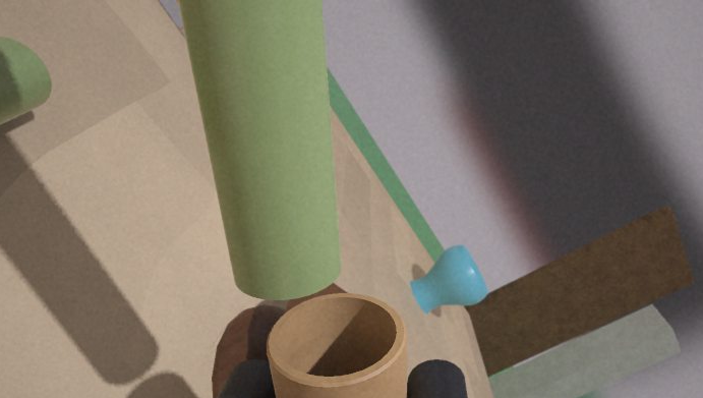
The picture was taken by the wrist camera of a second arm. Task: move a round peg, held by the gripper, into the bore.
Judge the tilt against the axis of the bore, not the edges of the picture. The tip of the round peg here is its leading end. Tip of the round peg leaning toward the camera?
Yes
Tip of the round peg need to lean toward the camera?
No
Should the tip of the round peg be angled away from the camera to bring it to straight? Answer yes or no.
yes
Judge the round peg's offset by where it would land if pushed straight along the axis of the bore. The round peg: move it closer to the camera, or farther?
Closer
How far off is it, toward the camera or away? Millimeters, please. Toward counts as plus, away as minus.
-9.2 mm
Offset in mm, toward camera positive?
-9.2 mm
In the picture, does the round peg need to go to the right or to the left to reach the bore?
It needs to go to the right.
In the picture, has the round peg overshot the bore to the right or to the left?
It has overshot to the left.
